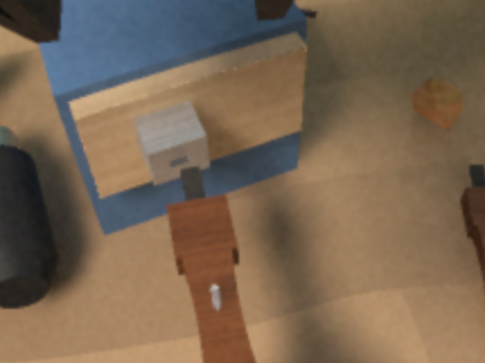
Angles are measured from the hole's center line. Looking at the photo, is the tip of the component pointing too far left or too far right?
It's pointing too far right.
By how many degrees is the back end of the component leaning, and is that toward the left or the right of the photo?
11°, toward the left.
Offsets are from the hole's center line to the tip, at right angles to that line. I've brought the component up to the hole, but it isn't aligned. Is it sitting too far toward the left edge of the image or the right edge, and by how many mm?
The right edge, 1.1 mm
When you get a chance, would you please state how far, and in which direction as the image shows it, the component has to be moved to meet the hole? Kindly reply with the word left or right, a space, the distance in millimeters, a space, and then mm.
left 1.1 mm
